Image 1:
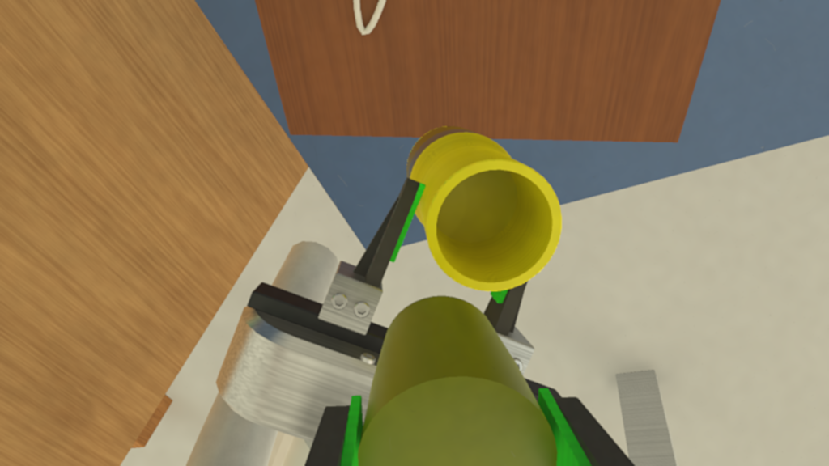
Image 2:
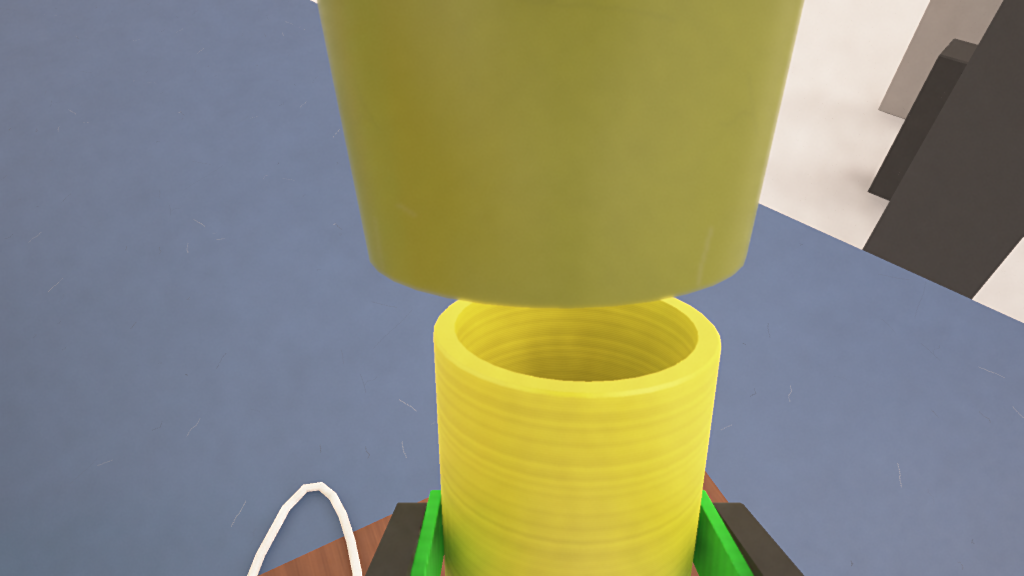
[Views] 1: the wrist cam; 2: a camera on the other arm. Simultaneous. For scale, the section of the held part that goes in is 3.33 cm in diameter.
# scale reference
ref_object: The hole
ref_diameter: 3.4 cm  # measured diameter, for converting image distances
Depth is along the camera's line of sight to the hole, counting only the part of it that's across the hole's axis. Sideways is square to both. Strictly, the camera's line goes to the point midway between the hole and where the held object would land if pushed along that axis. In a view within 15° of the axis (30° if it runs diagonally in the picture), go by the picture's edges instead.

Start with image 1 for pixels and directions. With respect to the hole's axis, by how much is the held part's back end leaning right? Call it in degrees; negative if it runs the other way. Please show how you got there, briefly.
Leading end at (440, 347)
30 mm back along its center line: (450, 418)
If it were straight, that would be at (452, 419)
The difference has a component of 1.6 px left
At about 4.91 px/mm, that's 1.6 / 4.91 = 0.3 mm
Its back end leans asin(0.3 / 30) = 1° that way, so its leading end points right
Answer: -1
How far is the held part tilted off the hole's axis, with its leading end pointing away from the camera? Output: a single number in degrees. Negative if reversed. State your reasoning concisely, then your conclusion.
If it were straight, the held part would be seen about 29° from end-on
It's seen about 28° from end-on
Its back end leans 29 - 28 = 1° towards the camera, so its leading end points away from the camera
Answer: 1
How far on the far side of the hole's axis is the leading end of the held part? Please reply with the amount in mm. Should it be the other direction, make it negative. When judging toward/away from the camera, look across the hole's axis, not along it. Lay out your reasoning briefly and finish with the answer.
Image 1: leading end at (440, 347), hole at (494, 227)
Image 2: leading end at (553, 240), hole at (574, 323)
Let g be the gap along the axis, d the offset away from image 1's camera, and s the offset to the right in image 1
s ≈ -26.0 mm
In image 1 it looks 16.4 mm out along the axis: 0.31 g + 0.91 d + 0.27 s = 16.4
In image 2 it looks 6.6 mm out along the axis: 0.92 g - 0.25 d + 0.31 s = 6.6
Solving: g = 21.0 mm, d = 18.6 mm
Answer: 18.6
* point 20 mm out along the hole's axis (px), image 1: (509, 247)
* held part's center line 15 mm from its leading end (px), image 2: (554, 40)
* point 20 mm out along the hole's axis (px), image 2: (579, 182)
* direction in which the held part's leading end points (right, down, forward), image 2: [0.02, 0.94, 0.34]
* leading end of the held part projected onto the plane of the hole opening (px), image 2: (548, 458)
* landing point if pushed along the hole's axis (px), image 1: (434, 314)
